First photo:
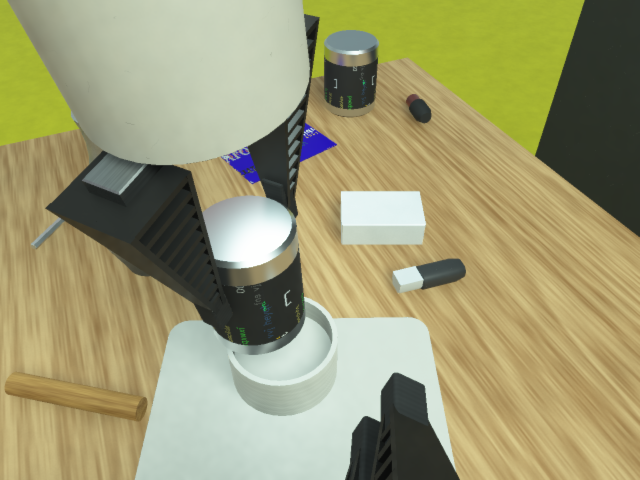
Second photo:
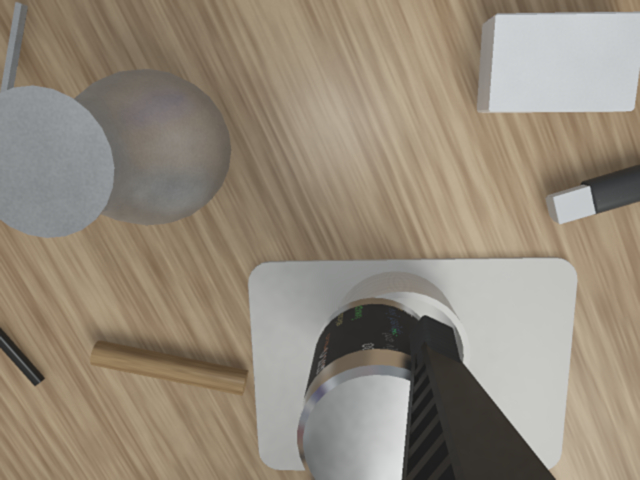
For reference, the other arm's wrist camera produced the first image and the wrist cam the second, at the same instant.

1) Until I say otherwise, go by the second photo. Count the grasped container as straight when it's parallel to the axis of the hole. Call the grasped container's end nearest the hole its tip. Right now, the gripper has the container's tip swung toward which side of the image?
Right

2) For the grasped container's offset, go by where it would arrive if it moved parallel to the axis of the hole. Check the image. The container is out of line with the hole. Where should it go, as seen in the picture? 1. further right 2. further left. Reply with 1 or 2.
1

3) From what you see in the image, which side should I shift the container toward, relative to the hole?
The right

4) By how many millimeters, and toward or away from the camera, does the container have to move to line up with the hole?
7.5 mm away from the camera.

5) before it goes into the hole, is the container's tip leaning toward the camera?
no

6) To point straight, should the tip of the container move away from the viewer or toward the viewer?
toward

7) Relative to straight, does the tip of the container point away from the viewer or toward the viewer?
away
